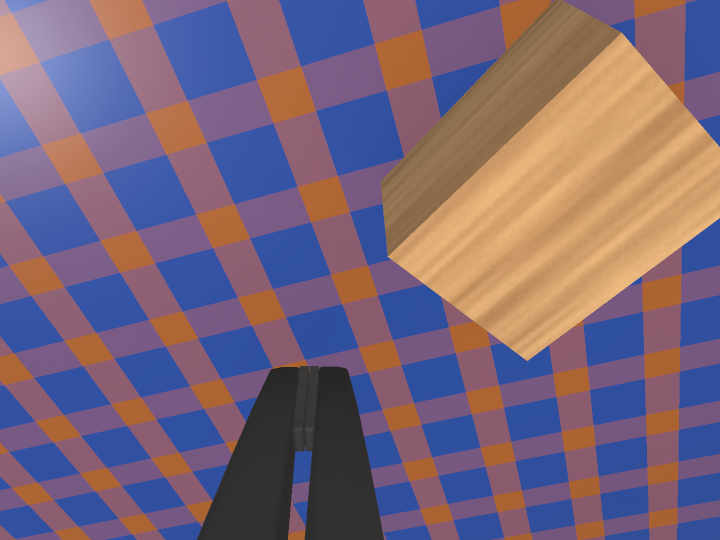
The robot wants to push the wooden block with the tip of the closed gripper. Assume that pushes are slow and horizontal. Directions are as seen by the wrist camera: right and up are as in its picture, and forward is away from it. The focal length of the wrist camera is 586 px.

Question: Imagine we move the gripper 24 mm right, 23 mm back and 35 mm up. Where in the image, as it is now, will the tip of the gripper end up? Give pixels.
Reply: (434, 199)

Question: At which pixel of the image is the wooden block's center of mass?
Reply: (541, 185)

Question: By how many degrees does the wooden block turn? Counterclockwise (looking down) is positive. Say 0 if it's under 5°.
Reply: -13

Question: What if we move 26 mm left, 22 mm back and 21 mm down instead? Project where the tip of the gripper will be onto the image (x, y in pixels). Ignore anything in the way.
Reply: (155, 517)
